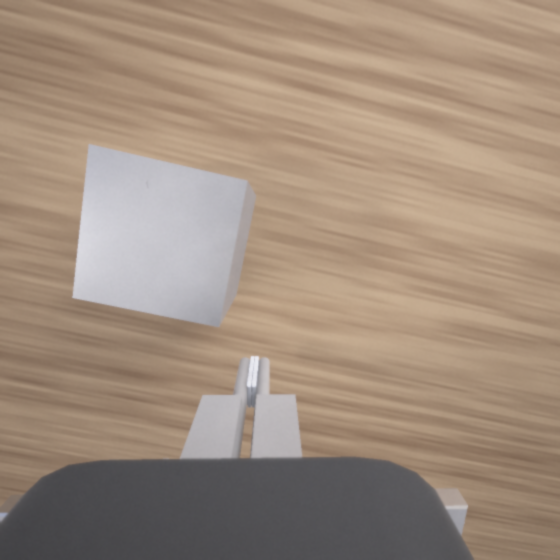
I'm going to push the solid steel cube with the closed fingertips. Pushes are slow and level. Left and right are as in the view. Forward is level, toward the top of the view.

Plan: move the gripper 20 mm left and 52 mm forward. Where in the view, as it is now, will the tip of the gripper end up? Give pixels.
[214, 271]

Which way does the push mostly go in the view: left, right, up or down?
up

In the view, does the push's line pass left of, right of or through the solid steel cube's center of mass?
Right of it

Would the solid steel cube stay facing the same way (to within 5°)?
No
